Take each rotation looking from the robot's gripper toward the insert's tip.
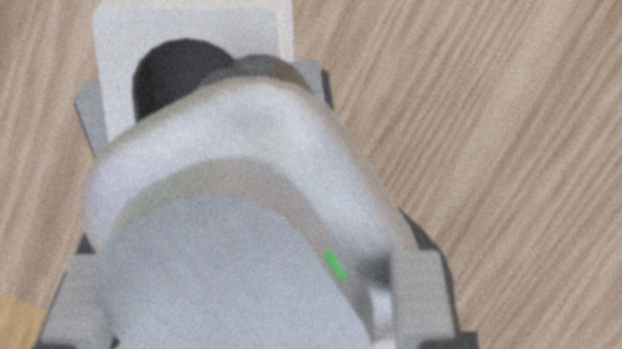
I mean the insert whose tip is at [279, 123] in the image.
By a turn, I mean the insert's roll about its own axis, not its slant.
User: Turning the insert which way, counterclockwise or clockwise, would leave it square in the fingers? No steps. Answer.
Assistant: Clockwise
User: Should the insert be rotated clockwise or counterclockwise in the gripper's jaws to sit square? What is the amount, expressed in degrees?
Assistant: 30° clockwise
